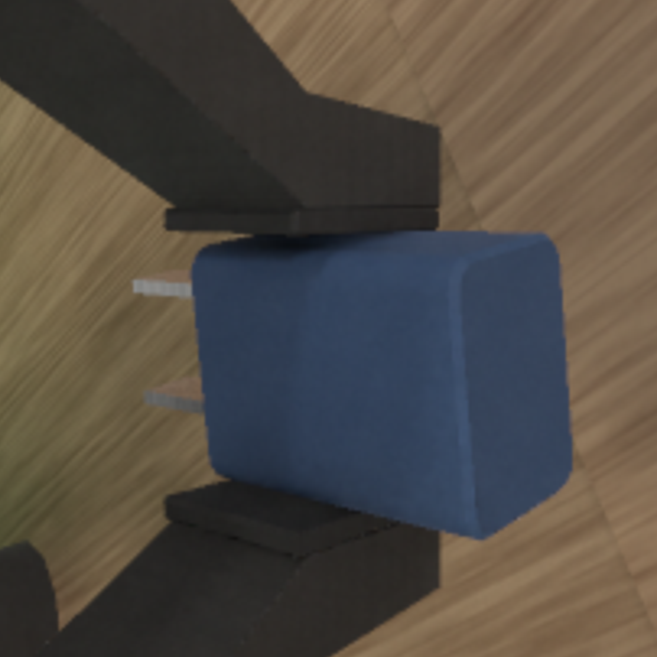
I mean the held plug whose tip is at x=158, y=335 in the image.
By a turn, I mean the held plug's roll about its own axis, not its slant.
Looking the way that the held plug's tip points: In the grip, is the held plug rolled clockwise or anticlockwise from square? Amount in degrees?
anticlockwise, 7 degrees
